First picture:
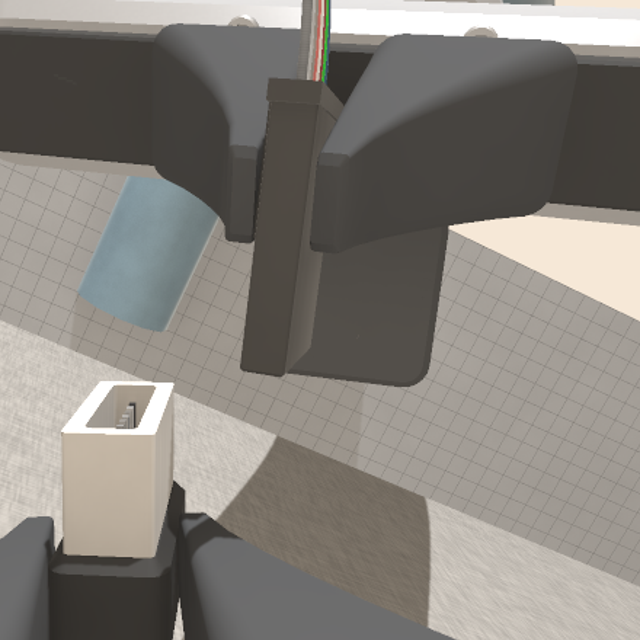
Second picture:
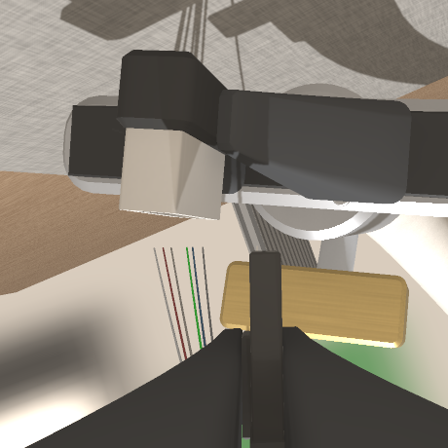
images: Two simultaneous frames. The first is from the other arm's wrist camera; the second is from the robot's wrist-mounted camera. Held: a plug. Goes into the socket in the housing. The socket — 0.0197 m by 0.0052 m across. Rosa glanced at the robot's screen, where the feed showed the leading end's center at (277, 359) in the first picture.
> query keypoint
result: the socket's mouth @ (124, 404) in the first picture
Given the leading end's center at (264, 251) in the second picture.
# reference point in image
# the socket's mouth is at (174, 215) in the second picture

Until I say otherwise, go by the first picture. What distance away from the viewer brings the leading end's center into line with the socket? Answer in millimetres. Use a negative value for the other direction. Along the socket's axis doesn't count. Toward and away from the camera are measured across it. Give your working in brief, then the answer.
The first picture: leading end at (277, 359), socket at (124, 404)
The second picture: leading end at (264, 251), socket at (174, 215)
Let g be the gap along the axis, d the offset away from the first picture's camera, and s the offset to the right in the first picture
s ≈ 16.5 mm
In the first picture it looks 4.8 mm out along the axis: 0.97 g + 0.23 d - 0.02 s = 4.8
In the second picture it looks 14.2 mm across the axis (right is positive): -0.4 d + 0.92 s = 14.2
Solving: g = 4.7 mm, d = 2.5 mm
So: -2.5

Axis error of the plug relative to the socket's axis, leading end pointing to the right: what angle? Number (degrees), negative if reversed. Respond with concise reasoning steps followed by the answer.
Leading end at (277, 359)
20 mm back along its center line: (301, 172)
If it were straight, that would be at (282, 171)
The difference has a component of 18.1 px to the right
At about 9.61 px/mm, that's 18.1 / 9.61 = 1.9 mm
Its rear end leans asin(1.9 / 20) = 5° that way, so its leading end points to the left
So: -5

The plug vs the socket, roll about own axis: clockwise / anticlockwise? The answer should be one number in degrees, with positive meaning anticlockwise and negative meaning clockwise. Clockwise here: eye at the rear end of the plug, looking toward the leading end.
-12

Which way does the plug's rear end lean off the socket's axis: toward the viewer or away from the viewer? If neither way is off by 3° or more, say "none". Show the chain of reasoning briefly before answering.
If it were straight, the plug would be seen about 80° from end-on
It's seen about 79° from end-on
Its rear end leans 80 - 79 = 1° toward the viewer, so its leading end points away from the viewer
So: none

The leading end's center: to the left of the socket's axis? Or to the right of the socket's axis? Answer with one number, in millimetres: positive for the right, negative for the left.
16.5

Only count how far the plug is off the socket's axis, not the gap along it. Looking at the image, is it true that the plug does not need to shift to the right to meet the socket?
Yes
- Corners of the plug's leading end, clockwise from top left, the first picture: (238, 371), (273, 343), (310, 349), (283, 378)
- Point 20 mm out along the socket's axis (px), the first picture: (123, 216)
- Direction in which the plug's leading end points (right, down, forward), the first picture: [-0.10, 0.98, 0.18]
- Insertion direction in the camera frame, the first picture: [-0.01, 0.99, 0.16]
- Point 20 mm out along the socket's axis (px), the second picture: (164, 336)
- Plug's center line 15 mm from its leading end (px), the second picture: (266, 348)
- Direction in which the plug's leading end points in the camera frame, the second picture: [-0.02, -1.00, 0.06]
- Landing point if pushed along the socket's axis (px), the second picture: (266, 221)
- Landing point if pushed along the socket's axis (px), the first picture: (276, 401)
